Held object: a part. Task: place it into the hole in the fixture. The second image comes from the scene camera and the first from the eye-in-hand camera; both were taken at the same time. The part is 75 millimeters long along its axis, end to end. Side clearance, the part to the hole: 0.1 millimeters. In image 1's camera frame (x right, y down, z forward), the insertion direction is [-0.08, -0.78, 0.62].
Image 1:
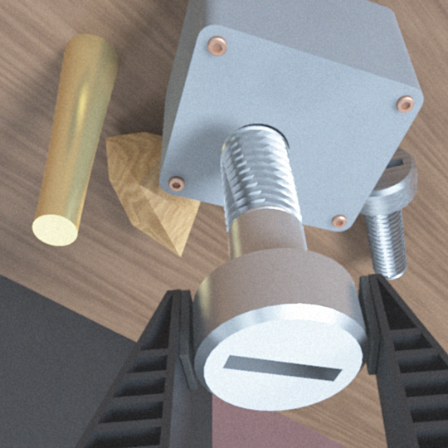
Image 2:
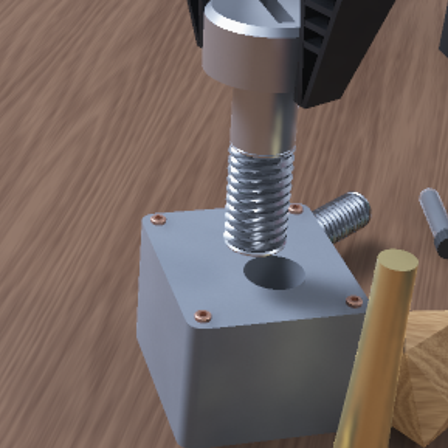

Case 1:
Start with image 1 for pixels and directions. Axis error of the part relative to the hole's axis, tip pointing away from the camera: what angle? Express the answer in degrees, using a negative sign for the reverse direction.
0

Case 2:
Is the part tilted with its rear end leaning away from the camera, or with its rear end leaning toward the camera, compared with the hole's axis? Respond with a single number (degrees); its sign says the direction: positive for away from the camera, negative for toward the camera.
0

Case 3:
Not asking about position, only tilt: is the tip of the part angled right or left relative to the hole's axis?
Left

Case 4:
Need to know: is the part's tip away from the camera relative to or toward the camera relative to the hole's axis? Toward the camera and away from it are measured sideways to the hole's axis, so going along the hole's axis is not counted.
Toward

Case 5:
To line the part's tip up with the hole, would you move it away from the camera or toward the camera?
Away

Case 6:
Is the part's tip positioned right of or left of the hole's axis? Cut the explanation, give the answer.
Left

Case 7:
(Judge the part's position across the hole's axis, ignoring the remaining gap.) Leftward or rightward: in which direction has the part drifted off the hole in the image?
Leftward
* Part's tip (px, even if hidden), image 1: (254, 153)
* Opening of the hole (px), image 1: (257, 151)
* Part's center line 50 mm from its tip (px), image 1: (272, 282)
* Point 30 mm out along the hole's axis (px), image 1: (262, 216)
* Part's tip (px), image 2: (254, 242)
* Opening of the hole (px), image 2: (274, 272)
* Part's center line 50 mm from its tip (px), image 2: (266, 91)
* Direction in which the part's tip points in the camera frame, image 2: [-0.03, 0.81, 0.58]
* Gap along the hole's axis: 15.1 mm
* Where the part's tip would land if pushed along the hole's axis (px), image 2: (250, 283)
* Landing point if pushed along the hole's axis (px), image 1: (252, 121)

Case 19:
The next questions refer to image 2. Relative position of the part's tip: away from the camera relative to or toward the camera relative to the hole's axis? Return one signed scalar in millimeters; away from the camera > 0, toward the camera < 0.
-7.9

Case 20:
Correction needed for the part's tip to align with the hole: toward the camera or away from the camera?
Away
